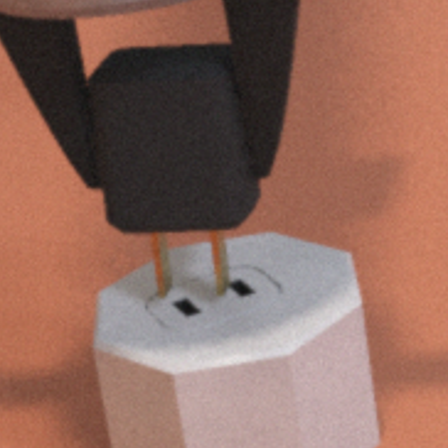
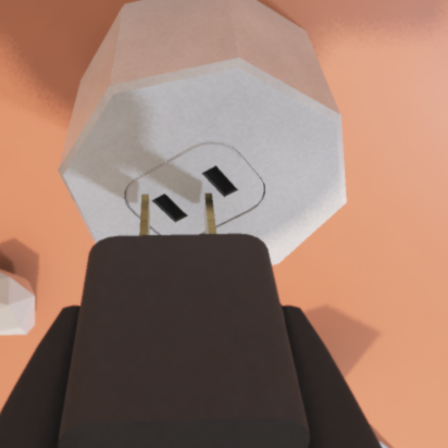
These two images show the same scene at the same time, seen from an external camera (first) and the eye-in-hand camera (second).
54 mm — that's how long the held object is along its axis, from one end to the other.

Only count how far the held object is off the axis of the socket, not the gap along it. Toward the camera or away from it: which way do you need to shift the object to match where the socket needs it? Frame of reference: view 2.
Toward
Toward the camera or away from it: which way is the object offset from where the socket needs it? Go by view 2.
Away
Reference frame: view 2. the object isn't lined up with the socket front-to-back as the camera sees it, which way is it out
back, away from the camera
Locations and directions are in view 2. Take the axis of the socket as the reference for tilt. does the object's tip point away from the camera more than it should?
yes
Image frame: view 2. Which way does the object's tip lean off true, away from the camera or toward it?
Away
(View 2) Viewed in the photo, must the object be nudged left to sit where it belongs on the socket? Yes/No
No
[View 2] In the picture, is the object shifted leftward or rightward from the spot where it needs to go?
It's shifted leftward.
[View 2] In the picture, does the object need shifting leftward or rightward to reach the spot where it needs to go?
It needs shifting rightward.
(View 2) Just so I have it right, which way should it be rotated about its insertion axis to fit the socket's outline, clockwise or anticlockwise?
Anticlockwise
